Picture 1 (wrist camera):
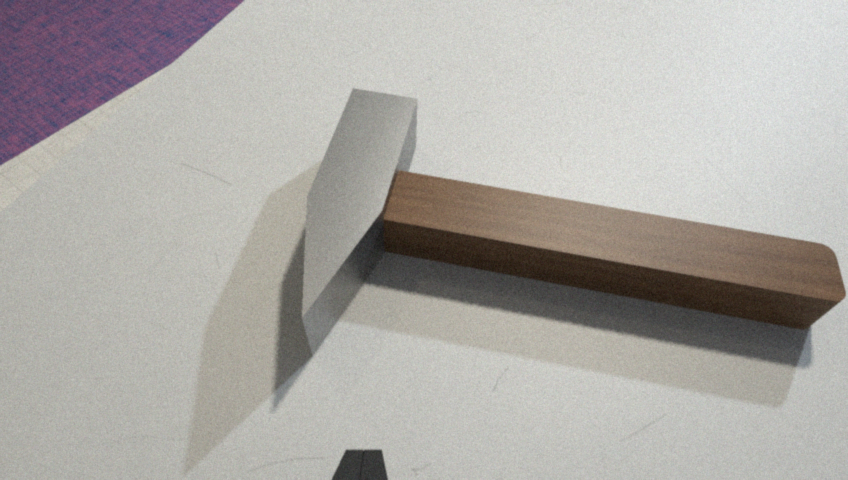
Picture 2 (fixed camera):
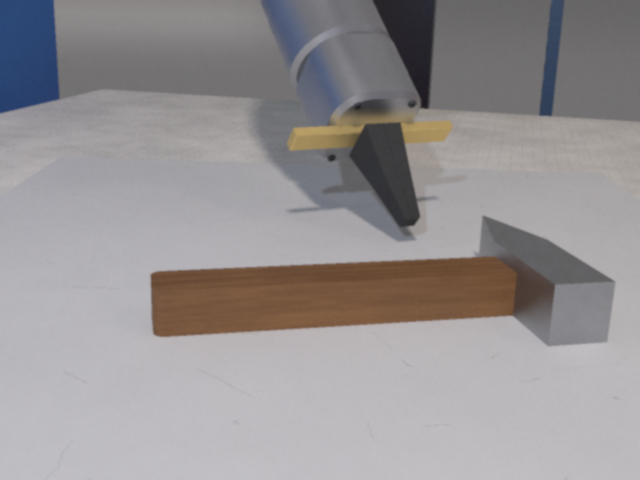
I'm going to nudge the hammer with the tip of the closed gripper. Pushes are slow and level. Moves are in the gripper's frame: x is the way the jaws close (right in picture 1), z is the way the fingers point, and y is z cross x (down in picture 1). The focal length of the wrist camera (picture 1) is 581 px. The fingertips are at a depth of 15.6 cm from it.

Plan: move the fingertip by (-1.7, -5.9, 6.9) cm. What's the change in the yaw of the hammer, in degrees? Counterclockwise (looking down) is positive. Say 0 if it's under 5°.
-34
